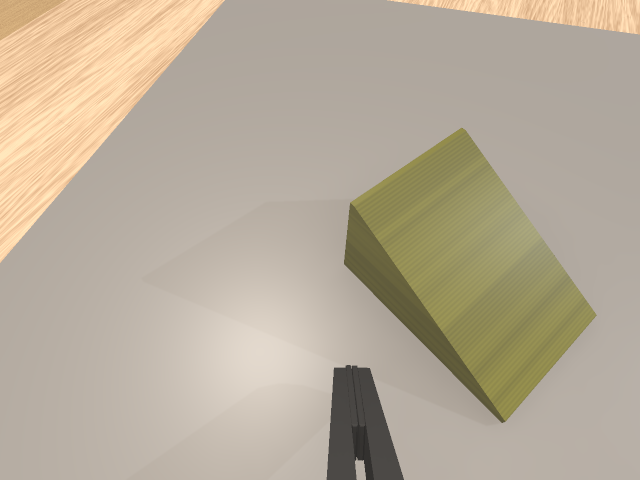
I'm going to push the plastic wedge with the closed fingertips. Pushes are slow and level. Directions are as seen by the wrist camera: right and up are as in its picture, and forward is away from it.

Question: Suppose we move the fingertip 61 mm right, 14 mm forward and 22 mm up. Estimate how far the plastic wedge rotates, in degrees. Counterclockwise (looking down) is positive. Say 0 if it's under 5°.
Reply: 42

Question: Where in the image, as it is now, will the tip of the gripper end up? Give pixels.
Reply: (513, 308)

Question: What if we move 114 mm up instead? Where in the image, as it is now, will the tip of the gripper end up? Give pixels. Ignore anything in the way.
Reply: (350, 40)

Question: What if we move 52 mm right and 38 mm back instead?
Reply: (586, 439)

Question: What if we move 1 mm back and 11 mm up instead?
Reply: (351, 348)

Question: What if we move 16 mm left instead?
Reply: (302, 380)

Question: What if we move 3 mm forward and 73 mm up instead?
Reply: (350, 163)
